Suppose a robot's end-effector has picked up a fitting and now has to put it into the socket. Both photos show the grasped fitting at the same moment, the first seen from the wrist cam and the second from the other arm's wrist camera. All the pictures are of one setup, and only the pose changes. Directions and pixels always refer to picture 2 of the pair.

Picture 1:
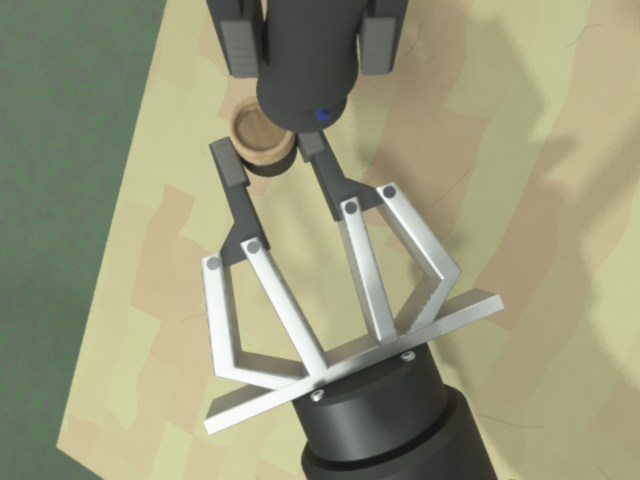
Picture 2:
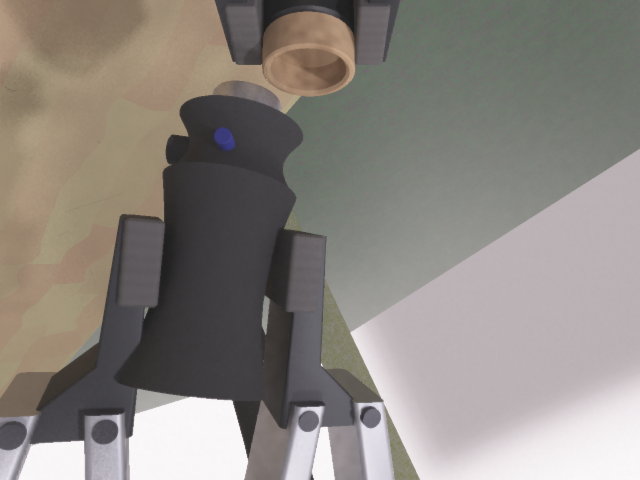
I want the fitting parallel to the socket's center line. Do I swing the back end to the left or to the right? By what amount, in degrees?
right, 8°
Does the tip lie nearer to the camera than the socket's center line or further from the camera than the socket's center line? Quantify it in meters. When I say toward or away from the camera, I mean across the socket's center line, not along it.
nearer, 0.0010 m
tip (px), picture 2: (247, 99)

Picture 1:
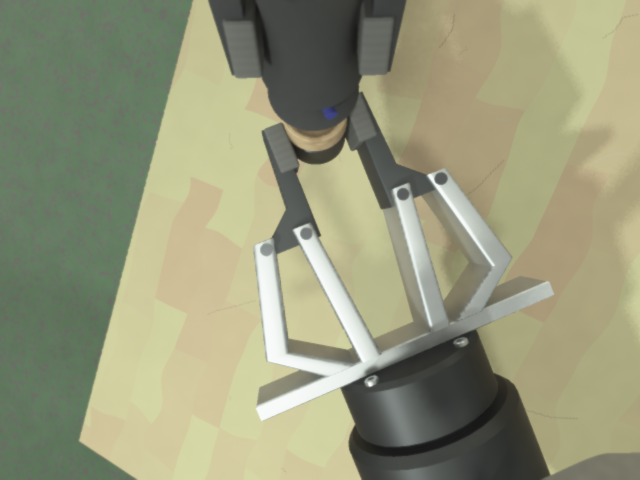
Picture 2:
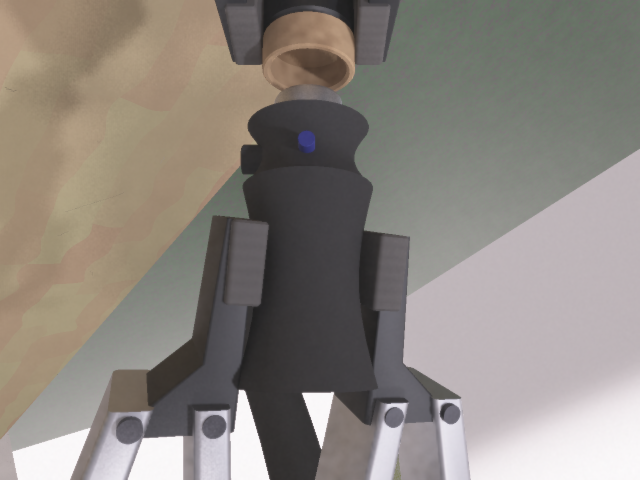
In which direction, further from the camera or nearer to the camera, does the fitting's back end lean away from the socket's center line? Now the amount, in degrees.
0°
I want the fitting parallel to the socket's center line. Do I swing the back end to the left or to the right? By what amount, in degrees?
0°
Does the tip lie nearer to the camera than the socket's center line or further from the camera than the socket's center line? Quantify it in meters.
0.0000 m
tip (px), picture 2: (308, 101)

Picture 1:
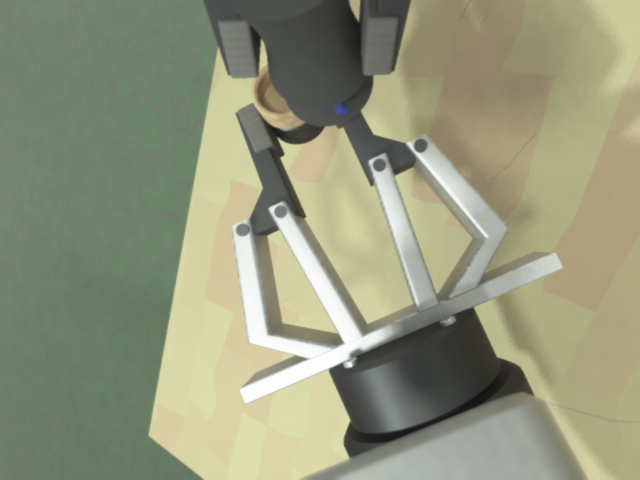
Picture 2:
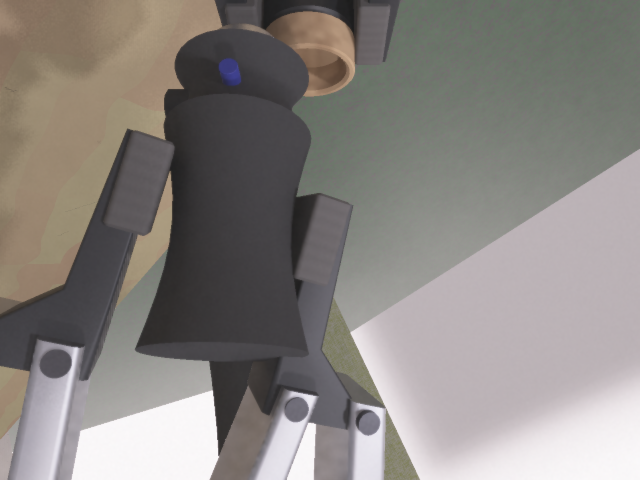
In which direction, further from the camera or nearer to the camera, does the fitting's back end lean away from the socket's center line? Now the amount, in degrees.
nearer, 6°
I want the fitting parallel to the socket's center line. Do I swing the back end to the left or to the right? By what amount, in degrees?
right, 1°
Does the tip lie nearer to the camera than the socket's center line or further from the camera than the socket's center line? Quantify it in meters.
nearer, 0.0097 m
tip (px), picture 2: (244, 49)

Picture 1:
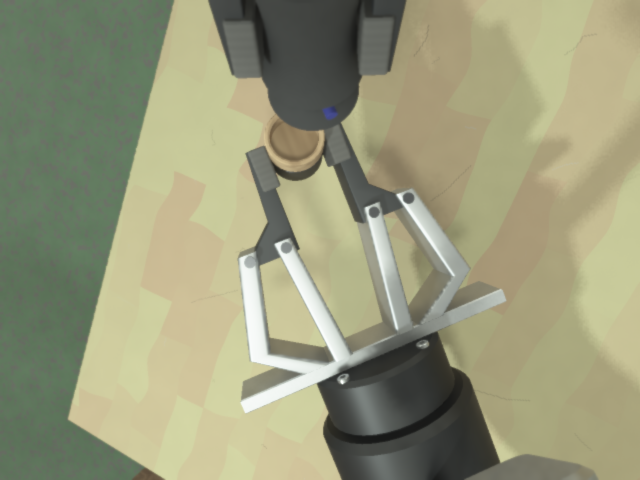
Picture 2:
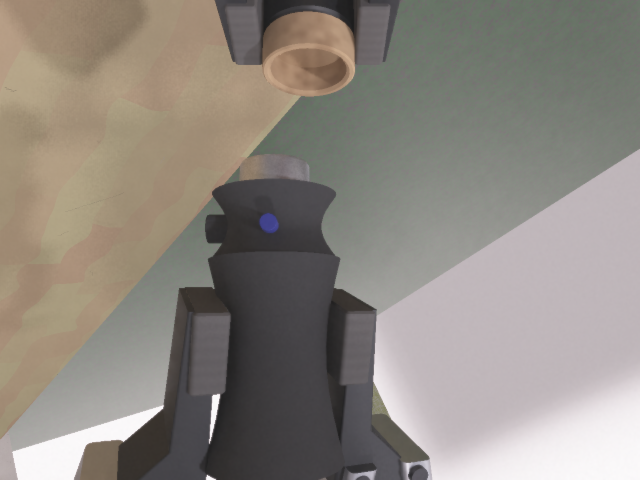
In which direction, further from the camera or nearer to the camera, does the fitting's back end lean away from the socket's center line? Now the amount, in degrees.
further, 4°
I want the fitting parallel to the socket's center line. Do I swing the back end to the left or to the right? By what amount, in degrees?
left, 1°
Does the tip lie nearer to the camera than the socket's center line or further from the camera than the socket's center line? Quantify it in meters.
further, 0.0014 m
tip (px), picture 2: (274, 164)

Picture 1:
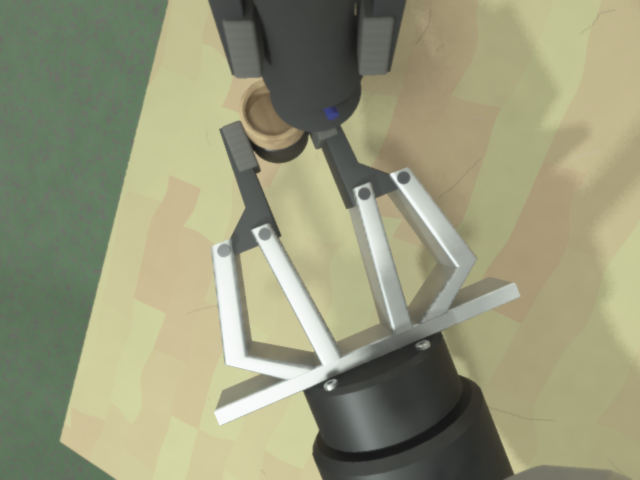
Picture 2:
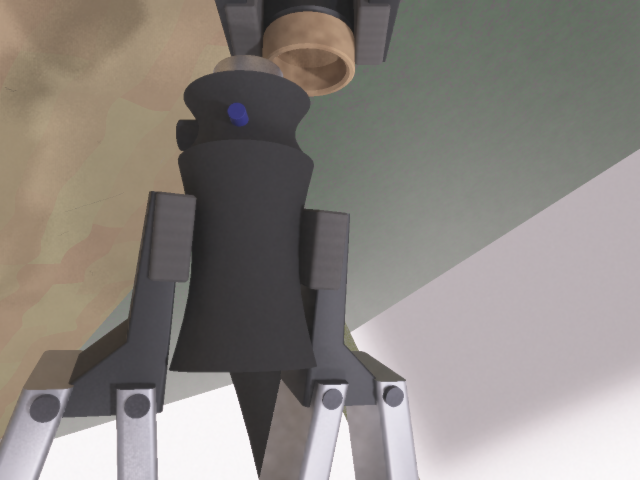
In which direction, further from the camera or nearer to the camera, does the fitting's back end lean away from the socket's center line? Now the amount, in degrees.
further, 2°
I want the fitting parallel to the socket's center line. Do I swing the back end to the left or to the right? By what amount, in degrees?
left, 1°
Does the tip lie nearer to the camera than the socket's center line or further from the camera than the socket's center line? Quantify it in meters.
nearer, 0.0040 m
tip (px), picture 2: (248, 73)

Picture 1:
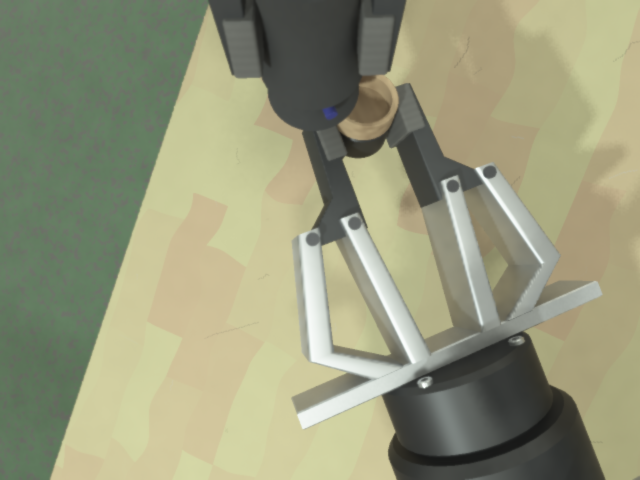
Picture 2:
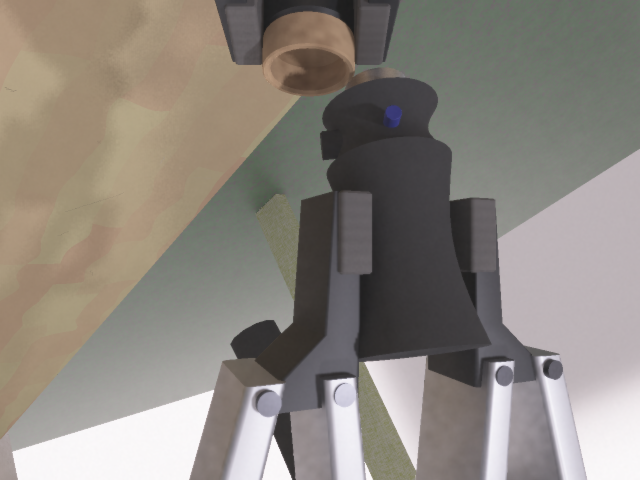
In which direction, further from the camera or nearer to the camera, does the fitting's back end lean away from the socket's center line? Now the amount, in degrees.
nearer, 3°
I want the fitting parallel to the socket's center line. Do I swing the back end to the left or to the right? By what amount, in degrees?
left, 6°
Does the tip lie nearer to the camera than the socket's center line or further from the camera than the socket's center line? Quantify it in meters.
further, 0.0052 m
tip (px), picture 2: (375, 86)
